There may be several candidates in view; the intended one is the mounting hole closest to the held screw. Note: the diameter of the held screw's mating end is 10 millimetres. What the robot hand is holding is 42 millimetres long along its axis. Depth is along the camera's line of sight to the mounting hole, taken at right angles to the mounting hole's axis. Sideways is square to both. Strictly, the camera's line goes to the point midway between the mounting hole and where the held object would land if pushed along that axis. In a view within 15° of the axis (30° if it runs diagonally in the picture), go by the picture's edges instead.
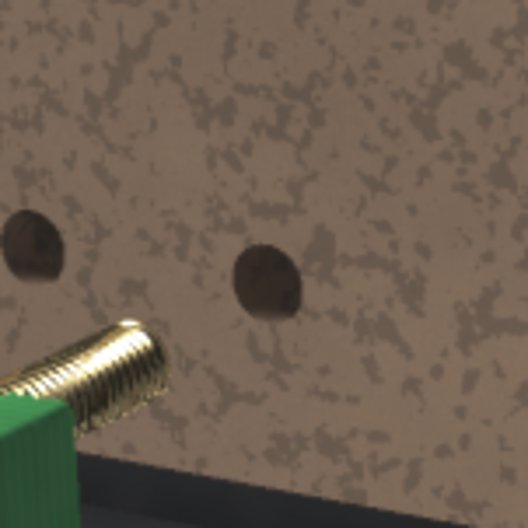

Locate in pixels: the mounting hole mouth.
[267, 284]
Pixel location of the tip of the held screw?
[137, 360]
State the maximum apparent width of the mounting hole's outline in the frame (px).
84
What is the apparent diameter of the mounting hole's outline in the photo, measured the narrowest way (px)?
67
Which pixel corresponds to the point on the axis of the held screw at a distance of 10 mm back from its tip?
[87, 385]
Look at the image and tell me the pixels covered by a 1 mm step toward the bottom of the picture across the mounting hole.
8.1
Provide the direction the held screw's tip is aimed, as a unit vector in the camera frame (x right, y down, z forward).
[0.54, -0.27, 0.79]
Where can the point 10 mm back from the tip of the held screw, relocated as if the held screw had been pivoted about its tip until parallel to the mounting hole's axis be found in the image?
[87, 385]
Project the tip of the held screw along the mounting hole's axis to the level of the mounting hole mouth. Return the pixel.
[288, 286]
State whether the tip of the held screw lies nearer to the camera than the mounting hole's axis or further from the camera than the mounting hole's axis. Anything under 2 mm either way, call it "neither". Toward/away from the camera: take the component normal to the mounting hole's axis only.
Nearer
